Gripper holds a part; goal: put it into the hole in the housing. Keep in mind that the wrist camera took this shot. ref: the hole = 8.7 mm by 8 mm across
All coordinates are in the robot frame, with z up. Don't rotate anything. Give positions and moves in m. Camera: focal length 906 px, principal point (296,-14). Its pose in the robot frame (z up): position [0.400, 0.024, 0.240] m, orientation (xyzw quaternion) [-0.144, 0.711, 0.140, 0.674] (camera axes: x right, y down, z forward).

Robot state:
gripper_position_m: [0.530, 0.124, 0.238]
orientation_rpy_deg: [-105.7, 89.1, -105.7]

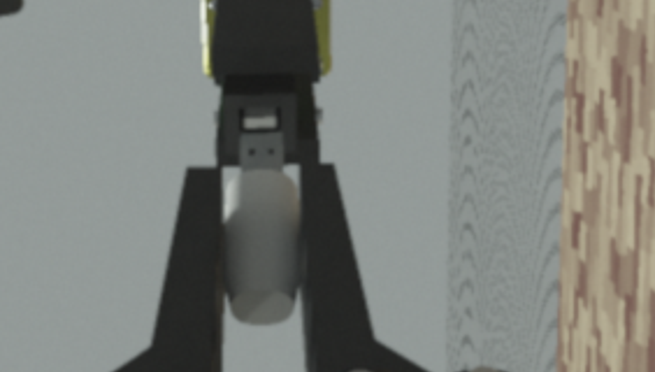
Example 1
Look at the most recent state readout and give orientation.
[-105.7, 89.1, -105.7]

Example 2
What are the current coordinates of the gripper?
[0.530, 0.124, 0.238]
